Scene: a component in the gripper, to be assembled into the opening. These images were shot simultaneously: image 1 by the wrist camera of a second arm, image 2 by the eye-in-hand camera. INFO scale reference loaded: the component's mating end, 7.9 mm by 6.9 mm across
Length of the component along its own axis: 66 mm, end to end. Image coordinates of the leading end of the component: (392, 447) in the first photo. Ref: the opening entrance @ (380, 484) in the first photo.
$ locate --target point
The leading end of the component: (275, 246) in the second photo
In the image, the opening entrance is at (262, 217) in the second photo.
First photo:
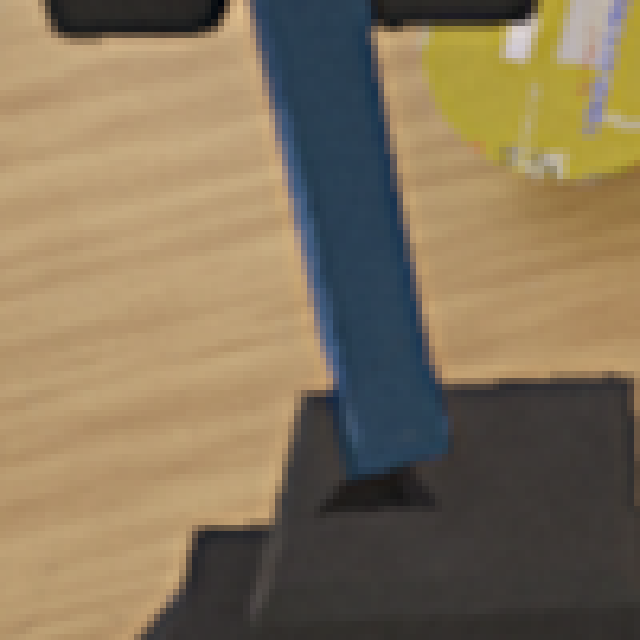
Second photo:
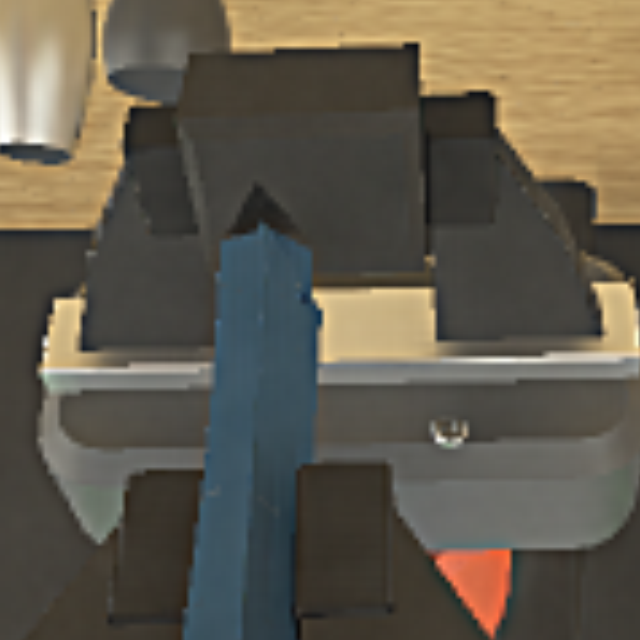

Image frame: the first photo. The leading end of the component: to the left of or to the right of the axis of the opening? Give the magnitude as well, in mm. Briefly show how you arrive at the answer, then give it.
Tip at (392, 447), opening at (380, 484)
Gap along the axis ≈ 4.6 mm
Pushed straight in, it lands at (403, 491)
Its miss has a component of 20.3 px to the right
Scale that way ≈ 13.2 px/mm
Offset = 20.3 / 13.2 = 1.5 mm
=> Right, 1.5 mm
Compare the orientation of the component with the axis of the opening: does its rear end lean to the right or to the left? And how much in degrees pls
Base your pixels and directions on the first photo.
Right, 1°
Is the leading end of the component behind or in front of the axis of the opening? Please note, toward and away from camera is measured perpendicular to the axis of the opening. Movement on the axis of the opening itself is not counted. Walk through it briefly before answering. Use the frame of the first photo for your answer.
The first photo: tip at (392, 447), opening at (380, 484)
The second photo: tip at (275, 246), opening at (262, 217)
Let g be the gap along the axis, d the offset away from the first photo's camera, and s the offset to the right in the first photo
s ≈ 1.5 mm
In the first photo it looks 2.5 mm out along the axis: 0.73 g + 0.68 d - 0.01 s = 2.5
In the second photo it looks 3.3 mm out along the axis: 0.65 g - 0.67 d - 0.36 s = 3.3
Solving: g = 4.6 mm, d = -1.3 mm
=> In front
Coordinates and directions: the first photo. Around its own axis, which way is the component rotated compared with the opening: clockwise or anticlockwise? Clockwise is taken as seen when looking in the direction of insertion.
Anticlockwise
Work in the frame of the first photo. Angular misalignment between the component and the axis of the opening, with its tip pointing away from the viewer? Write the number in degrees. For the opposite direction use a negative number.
2
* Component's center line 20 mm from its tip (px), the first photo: (348, 226)
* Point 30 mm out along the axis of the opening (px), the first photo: (295, 145)
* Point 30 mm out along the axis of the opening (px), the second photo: (239, 397)
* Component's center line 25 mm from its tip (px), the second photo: (265, 402)
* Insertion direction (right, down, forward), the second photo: [0.02, -0.74, 0.67]
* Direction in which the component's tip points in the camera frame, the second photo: [-0.01, -0.76, 0.65]
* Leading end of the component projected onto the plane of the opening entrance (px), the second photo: (277, 222)
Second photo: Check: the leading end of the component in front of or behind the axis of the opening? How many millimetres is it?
Behind, 0.5 mm
